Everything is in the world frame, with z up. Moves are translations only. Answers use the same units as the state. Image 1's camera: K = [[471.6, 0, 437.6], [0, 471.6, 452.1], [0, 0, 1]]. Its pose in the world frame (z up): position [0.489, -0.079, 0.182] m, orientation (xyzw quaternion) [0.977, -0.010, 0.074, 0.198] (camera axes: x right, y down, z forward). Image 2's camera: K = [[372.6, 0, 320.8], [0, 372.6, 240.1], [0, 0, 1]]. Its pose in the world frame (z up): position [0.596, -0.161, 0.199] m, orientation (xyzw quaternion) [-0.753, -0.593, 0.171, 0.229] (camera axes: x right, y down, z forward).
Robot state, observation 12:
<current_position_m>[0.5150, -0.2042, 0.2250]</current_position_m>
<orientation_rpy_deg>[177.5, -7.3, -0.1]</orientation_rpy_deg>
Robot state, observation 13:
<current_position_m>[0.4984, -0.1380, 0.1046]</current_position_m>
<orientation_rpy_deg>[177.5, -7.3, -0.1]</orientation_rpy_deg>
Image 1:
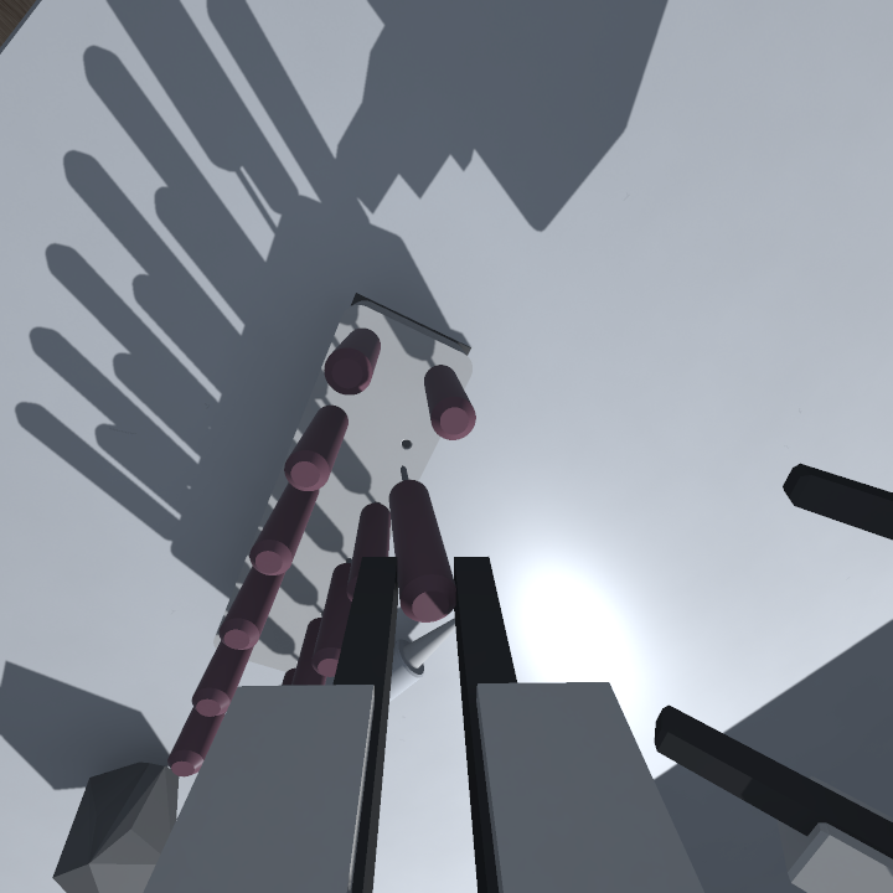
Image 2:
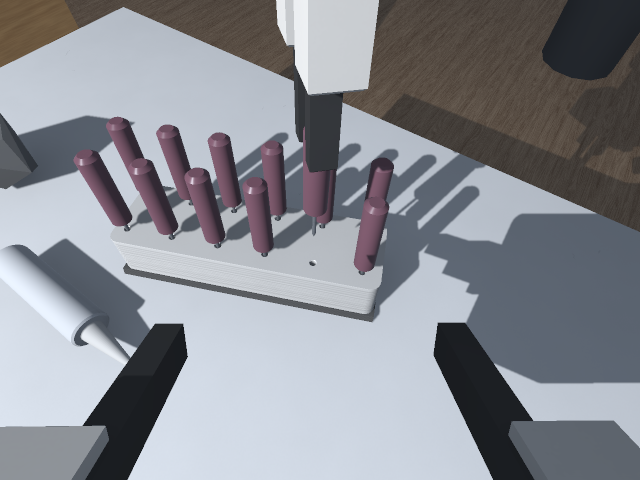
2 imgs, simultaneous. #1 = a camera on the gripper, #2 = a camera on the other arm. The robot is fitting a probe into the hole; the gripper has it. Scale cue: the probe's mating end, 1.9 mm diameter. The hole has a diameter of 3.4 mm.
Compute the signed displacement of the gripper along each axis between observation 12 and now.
[-0.0166, 0.0662, -0.1204]

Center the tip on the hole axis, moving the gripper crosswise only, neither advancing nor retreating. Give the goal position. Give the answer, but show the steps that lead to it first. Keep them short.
Now at [0.4984, -0.1380, 0.1046]
Move by [0.0012, -0.0004, 0.0001]
x: 0.4984 + 0.0012 = 0.4996
y: -0.1380 - 0.0004 = -0.1384
z: 0.1046 + 0.0001 = 0.1047
=> [0.4996, -0.1384, 0.1047]

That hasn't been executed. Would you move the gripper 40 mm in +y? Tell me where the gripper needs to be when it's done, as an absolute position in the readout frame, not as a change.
[0.4984, -0.0980, 0.1046]

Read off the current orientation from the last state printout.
[177.5, -7.3, -0.1]
